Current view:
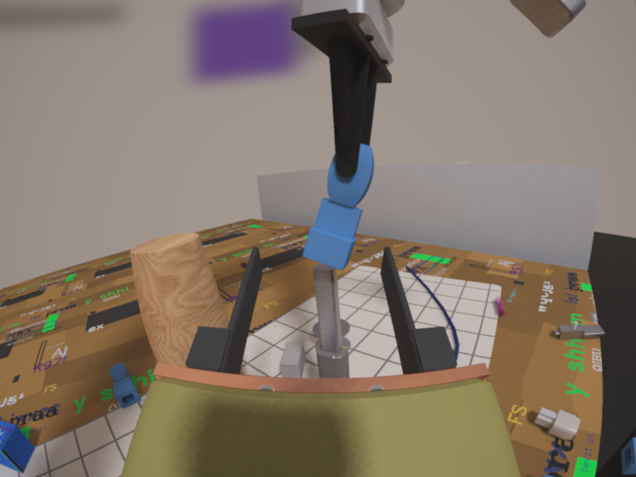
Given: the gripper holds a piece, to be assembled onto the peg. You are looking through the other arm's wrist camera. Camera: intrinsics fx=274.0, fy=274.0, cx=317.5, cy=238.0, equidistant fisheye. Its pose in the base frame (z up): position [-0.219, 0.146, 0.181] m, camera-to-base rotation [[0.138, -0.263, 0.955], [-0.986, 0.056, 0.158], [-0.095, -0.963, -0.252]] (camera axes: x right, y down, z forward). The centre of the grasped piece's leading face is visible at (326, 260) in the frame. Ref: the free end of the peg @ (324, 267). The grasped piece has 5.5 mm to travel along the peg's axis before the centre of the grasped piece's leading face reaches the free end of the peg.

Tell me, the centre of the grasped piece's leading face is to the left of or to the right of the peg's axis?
right
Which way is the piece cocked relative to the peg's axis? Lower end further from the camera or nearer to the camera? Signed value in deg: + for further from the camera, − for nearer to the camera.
-2
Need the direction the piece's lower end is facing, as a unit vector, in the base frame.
[-0.08, 0.35, -0.93]
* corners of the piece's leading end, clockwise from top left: (301, 256), (311, 250), (348, 263), (343, 271)
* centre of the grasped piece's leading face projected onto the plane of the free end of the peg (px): (326, 269)
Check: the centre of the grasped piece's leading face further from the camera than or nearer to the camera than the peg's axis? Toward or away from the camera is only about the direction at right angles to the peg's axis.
nearer
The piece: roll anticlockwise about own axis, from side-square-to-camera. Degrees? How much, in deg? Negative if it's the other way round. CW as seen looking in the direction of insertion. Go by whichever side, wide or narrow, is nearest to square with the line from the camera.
-10
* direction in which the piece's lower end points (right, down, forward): [-0.27, 0.94, 0.21]
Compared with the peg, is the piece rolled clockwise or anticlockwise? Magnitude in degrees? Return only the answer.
10 degrees anticlockwise
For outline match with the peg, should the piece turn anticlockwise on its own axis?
no
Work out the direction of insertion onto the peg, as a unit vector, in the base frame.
[0.00, 0.00, -1.00]
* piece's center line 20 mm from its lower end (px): (336, 223)
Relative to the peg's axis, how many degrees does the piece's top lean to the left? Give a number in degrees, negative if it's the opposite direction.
-21
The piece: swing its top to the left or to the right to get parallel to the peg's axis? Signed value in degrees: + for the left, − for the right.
+21
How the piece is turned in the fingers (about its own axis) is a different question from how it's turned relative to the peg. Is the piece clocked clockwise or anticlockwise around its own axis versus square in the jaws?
anticlockwise
